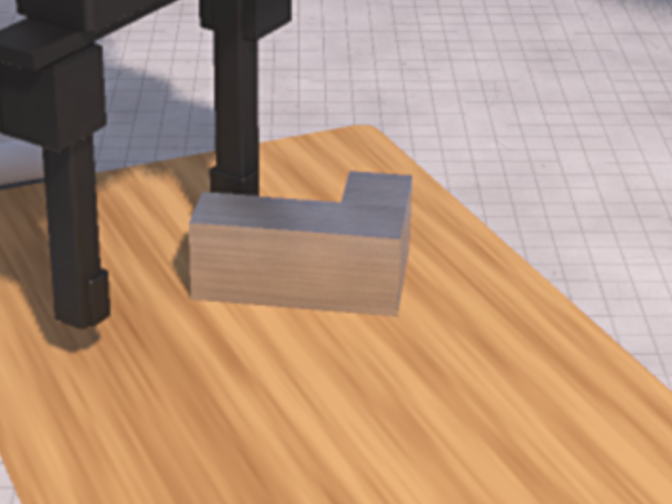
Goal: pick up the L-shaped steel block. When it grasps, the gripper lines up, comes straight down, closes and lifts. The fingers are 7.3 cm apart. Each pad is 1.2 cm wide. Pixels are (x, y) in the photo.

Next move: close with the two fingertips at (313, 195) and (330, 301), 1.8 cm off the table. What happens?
It's held firmly, and lifts cleanly.
